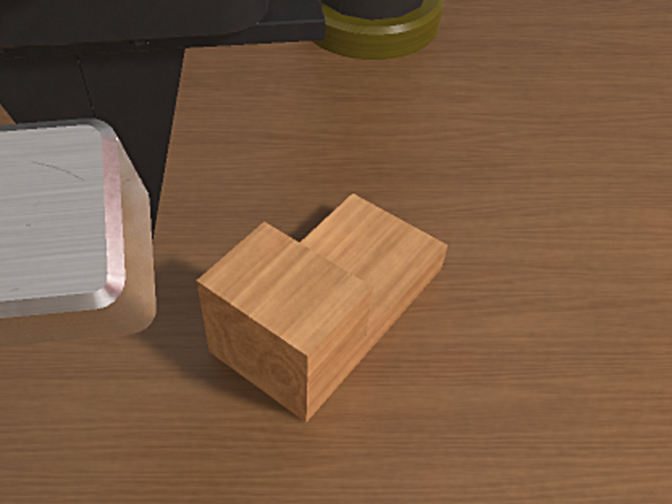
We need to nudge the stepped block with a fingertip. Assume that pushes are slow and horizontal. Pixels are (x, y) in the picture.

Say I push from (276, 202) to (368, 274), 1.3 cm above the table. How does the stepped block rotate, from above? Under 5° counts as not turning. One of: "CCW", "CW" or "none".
CW
